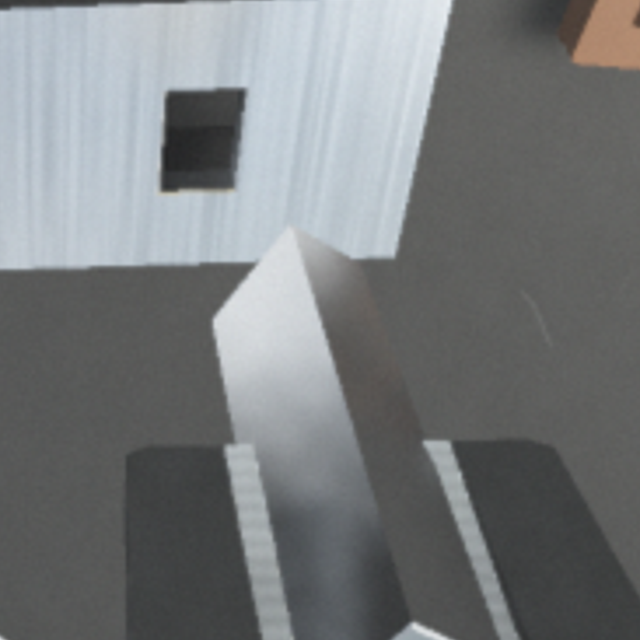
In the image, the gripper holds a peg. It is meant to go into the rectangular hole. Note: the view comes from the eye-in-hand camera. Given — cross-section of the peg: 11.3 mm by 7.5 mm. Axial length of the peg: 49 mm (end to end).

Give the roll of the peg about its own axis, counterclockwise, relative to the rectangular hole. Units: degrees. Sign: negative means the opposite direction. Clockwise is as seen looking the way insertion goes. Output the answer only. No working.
-31
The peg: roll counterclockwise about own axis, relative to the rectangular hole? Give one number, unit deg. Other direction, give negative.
-31
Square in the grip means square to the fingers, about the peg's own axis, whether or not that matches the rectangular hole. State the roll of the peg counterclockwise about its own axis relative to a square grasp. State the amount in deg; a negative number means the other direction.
-31
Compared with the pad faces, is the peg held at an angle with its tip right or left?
right
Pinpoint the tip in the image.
(284, 290)
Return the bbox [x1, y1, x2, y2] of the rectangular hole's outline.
[158, 89, 247, 193]
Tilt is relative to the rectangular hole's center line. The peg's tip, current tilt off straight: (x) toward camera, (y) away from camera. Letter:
y
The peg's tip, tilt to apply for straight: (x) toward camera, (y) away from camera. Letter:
x
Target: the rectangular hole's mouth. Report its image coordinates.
(201, 143)
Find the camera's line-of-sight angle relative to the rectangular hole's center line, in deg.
33
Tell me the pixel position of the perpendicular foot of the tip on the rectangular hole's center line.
(237, 299)
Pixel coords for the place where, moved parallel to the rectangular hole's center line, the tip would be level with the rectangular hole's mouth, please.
(242, 134)
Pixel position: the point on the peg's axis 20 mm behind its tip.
(321, 424)
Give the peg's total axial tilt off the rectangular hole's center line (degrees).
7
